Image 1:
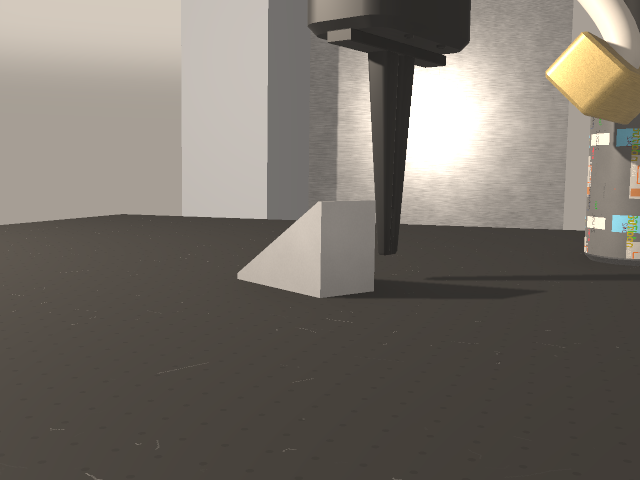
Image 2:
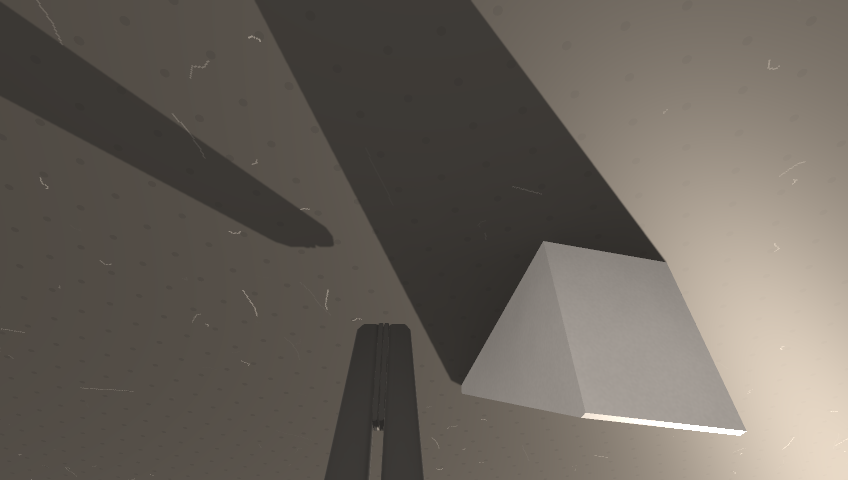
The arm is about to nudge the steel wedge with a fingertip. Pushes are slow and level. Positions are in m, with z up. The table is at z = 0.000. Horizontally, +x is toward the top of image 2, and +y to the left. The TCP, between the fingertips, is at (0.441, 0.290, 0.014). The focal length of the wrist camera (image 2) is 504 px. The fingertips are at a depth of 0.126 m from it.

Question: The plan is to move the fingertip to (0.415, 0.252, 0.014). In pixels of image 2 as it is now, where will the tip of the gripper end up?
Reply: (522, 381)

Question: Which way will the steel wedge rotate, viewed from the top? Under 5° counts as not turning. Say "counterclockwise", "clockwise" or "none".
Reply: counterclockwise

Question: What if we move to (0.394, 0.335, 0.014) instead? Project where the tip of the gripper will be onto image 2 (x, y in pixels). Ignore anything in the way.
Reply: (249, 416)
